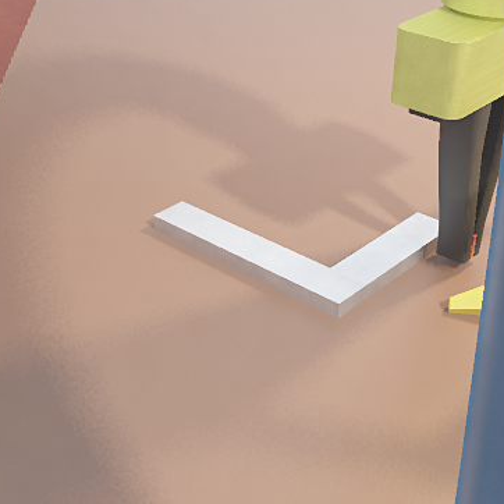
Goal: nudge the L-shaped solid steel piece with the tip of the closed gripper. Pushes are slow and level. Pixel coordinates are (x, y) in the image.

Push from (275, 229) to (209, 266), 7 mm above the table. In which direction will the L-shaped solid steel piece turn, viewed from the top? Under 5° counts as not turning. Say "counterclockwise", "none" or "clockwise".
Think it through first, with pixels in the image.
In the image, it goes mostly left.
The center of mass is at (307, 254).
The push's line passes above the center of mass.
Pushing left, above the center of mass, turns it counterclockwise.
Answer: counterclockwise
